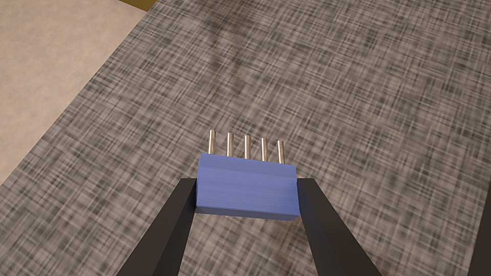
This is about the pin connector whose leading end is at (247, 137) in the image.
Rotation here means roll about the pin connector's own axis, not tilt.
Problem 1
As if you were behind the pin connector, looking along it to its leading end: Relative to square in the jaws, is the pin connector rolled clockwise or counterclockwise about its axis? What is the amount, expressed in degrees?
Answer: clockwise, 16 degrees
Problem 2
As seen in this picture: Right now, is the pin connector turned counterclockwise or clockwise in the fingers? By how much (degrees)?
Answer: clockwise, 16 degrees
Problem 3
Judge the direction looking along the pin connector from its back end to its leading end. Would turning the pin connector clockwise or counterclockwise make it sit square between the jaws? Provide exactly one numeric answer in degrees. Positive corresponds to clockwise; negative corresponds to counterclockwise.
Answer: -16
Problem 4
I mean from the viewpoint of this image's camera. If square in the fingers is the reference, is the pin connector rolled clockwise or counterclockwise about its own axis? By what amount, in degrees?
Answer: clockwise, 16 degrees
